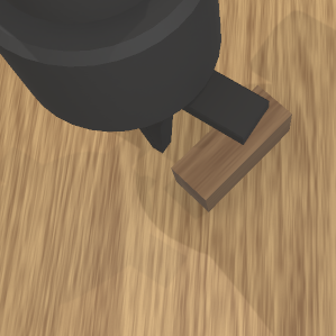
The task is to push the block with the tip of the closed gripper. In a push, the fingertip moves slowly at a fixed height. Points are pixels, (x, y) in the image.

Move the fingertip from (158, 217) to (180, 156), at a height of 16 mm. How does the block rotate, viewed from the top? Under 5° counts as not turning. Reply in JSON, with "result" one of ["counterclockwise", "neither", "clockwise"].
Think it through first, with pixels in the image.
In the image, it goes mostly up.
The center of mass is at (233, 148).
The push's line passes left of the center of mass.
Pushing up, left of the center of mass, turns it clockwise.
Answer: {"result": "clockwise"}
